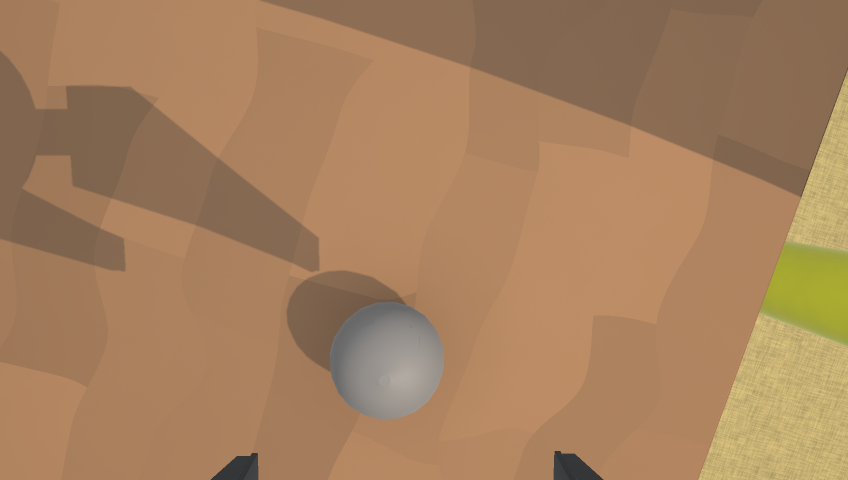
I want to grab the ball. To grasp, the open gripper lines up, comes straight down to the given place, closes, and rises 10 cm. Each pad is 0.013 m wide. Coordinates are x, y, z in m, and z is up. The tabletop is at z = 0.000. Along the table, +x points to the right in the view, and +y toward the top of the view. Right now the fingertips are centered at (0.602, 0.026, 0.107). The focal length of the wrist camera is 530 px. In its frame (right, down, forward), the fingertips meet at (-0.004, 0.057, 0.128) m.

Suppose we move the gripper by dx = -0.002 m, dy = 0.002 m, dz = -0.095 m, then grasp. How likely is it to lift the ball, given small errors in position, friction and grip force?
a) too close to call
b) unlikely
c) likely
c

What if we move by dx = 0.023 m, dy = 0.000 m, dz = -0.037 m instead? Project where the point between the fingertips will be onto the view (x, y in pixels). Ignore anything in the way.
(482, 410)
